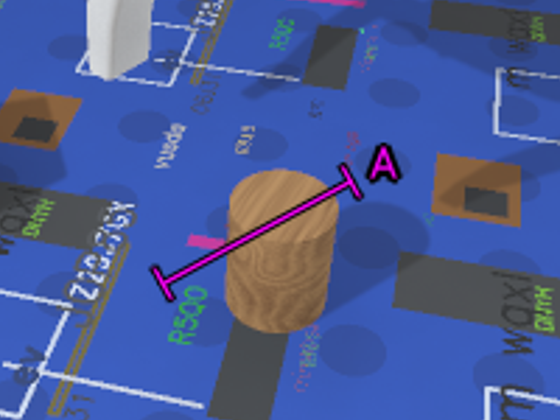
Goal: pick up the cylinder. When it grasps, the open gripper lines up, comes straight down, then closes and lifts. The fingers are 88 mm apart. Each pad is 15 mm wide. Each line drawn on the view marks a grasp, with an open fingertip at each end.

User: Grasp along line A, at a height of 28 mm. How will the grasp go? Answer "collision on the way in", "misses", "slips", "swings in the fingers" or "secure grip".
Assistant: secure grip
